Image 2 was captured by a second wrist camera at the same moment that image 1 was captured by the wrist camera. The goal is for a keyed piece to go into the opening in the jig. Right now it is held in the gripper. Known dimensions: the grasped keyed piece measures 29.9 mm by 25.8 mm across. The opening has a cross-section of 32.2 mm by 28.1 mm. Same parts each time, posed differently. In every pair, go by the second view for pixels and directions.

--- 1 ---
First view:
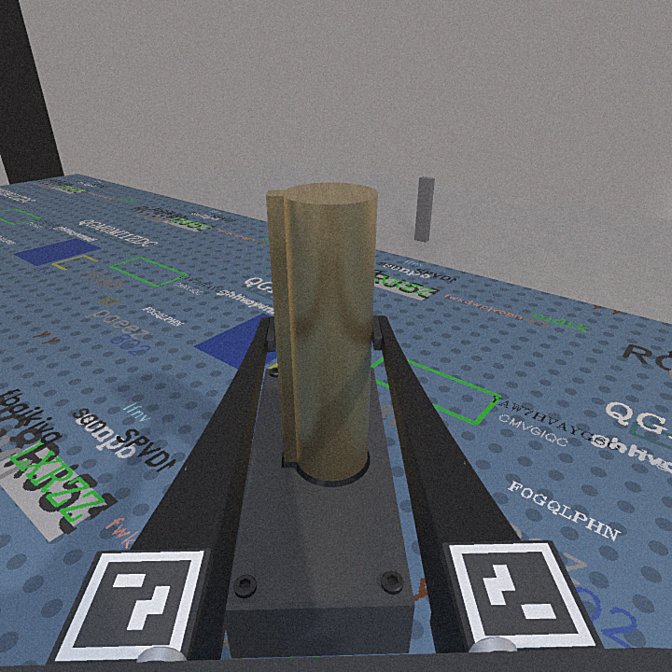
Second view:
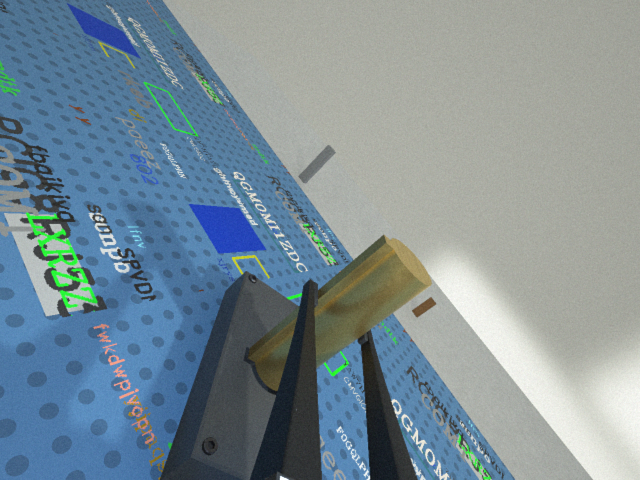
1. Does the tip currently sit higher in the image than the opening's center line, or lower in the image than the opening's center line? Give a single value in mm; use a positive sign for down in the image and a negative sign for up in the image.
0.0
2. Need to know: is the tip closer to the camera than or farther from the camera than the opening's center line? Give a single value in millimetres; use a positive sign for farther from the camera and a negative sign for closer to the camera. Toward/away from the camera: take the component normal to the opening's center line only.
0.0
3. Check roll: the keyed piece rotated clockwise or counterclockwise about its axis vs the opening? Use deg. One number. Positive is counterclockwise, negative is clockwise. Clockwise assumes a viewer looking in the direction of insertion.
0
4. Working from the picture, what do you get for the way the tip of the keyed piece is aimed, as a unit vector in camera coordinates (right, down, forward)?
[-0.68, 0.63, 0.38]

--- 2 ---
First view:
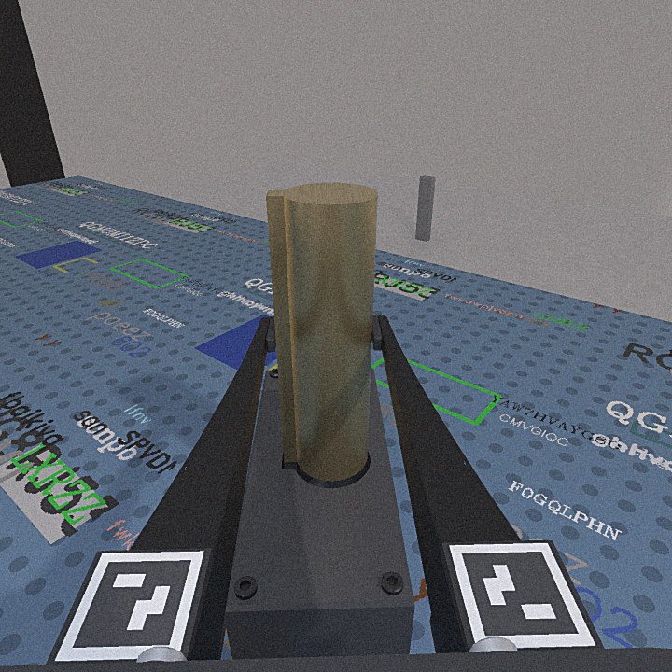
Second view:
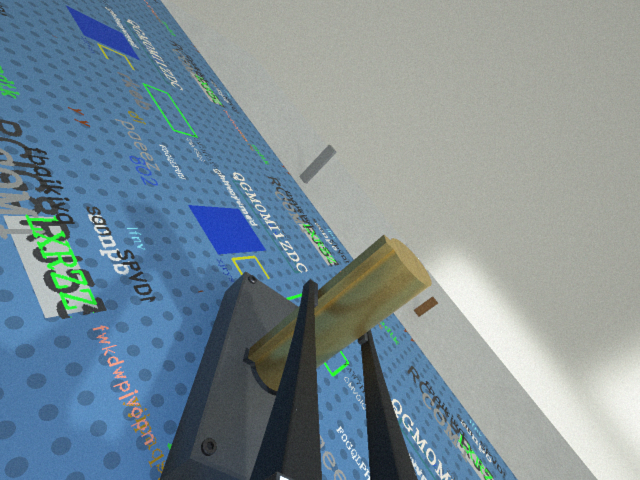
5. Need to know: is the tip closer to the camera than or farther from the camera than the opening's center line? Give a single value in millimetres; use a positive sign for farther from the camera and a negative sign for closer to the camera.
0.0
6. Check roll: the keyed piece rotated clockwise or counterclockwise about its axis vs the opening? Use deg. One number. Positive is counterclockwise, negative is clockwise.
0
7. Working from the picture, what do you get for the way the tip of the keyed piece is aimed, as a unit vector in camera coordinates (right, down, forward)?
[-0.68, 0.63, 0.38]

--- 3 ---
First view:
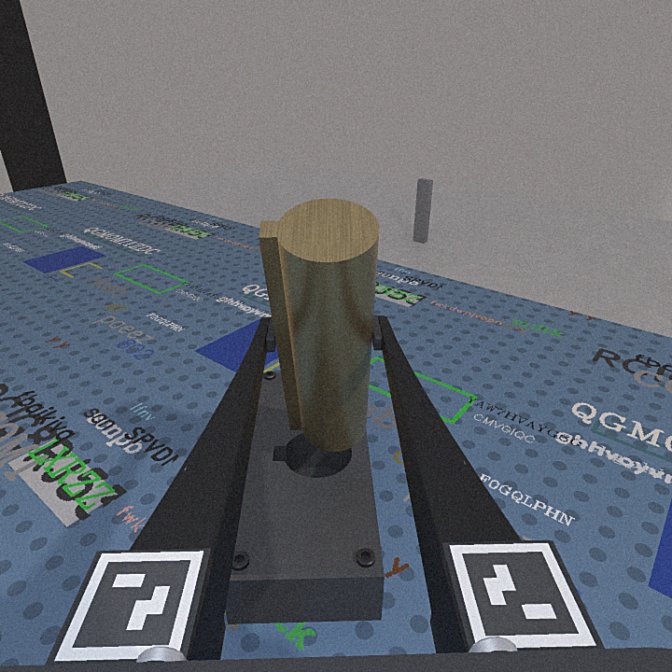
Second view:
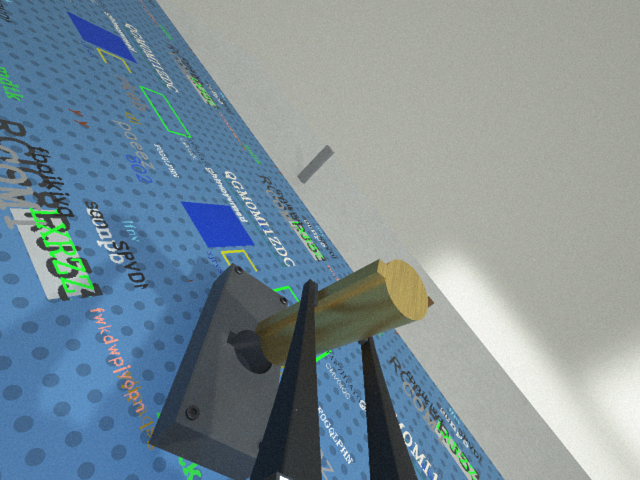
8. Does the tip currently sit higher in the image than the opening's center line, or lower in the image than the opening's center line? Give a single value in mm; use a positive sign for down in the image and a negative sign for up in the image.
5.8
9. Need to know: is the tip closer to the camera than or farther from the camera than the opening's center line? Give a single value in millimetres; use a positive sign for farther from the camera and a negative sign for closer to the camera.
3.2
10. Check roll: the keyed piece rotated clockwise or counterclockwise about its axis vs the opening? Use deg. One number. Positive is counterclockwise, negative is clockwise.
-2
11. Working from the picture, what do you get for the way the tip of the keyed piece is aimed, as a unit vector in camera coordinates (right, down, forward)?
[-0.62, 0.42, 0.66]

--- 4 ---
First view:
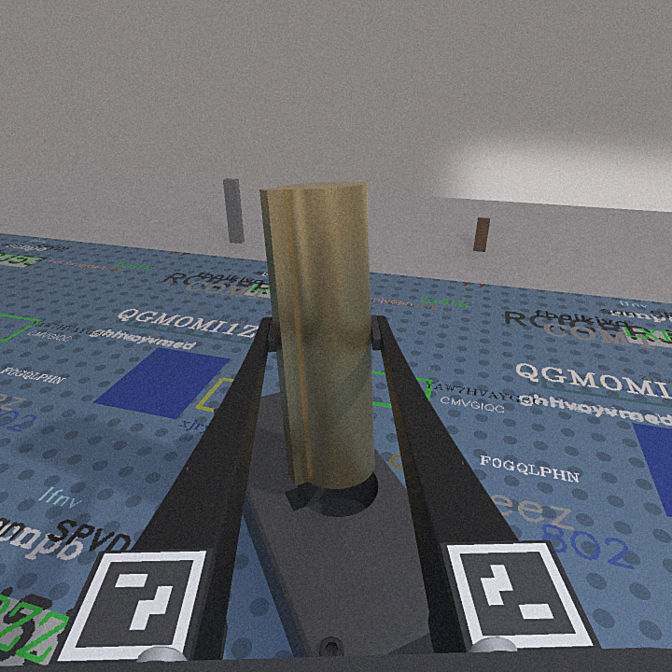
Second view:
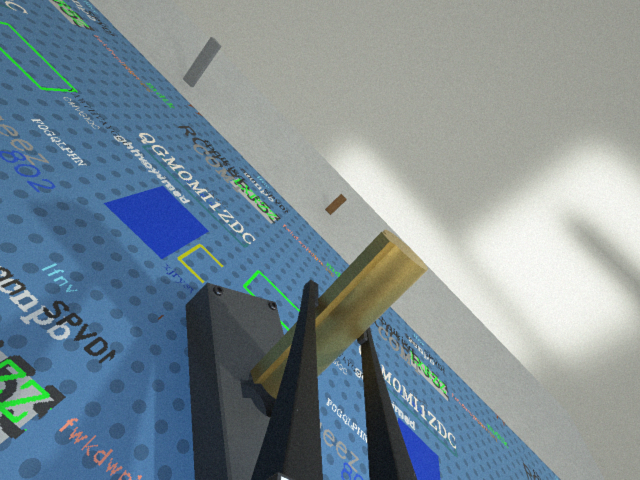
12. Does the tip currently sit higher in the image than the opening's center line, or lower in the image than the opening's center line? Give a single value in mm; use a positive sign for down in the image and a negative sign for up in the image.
-2.2
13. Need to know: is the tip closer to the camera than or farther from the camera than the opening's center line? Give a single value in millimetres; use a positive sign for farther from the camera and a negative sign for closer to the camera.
2.8
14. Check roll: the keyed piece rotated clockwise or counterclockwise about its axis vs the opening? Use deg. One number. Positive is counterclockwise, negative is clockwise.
1
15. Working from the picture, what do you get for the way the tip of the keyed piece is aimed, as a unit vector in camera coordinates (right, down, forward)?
[-0.64, 0.72, 0.27]

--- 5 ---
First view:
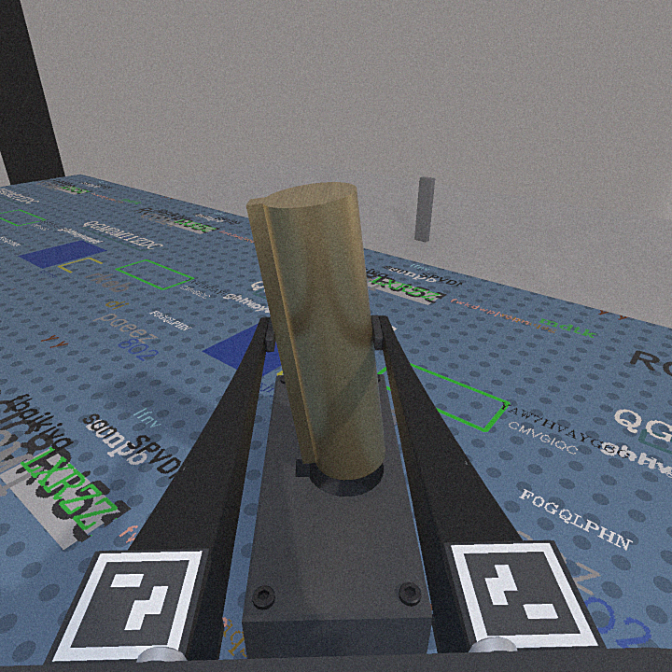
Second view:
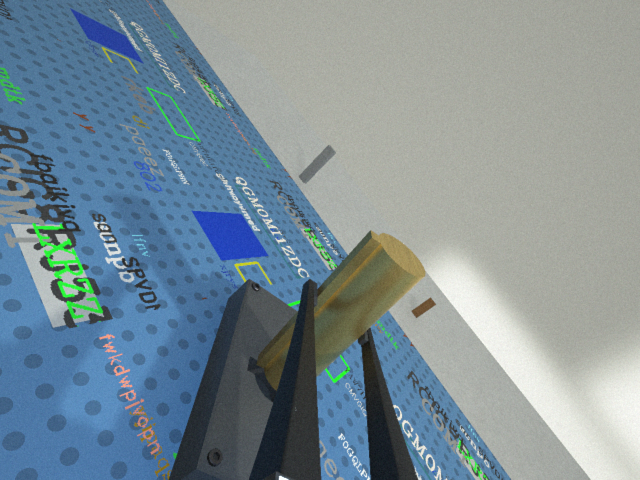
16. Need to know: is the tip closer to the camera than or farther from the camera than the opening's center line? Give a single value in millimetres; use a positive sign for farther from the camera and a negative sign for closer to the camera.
2.0
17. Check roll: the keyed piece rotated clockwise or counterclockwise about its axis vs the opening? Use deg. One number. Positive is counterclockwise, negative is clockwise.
-3
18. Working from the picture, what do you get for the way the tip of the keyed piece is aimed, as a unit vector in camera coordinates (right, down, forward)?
[-0.58, 0.70, 0.43]

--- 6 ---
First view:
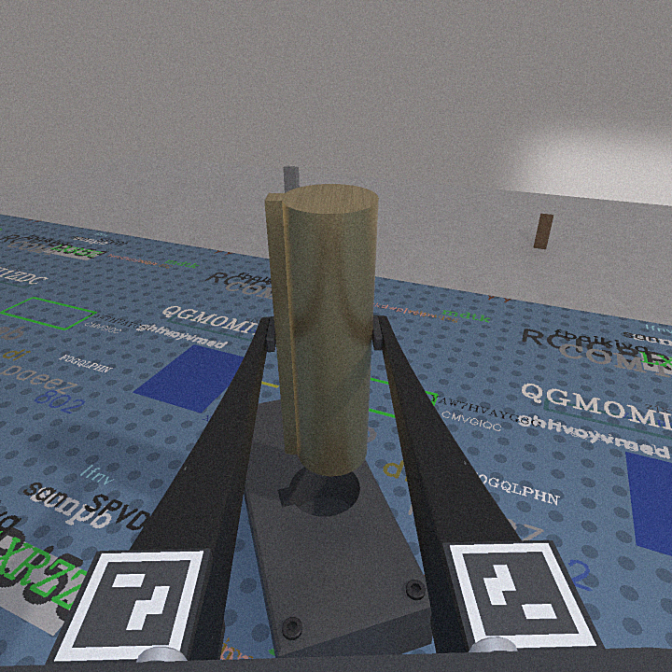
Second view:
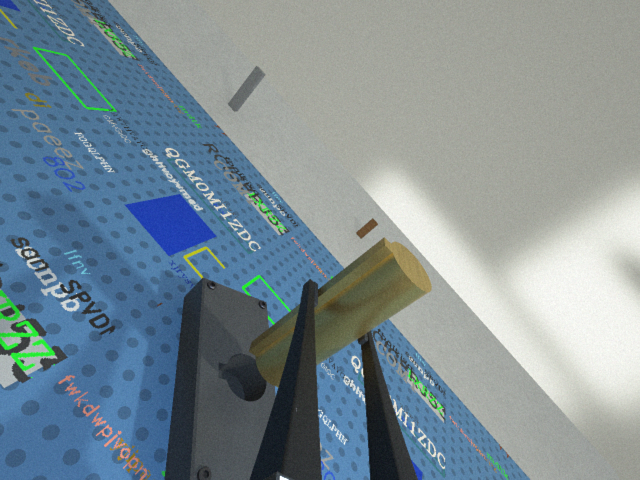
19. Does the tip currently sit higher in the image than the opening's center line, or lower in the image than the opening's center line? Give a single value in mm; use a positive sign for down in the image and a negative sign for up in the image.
3.6
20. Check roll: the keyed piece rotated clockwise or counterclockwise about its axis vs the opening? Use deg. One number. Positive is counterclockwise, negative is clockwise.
-20
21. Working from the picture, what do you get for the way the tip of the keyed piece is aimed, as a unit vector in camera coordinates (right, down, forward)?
[-0.68, 0.59, 0.44]
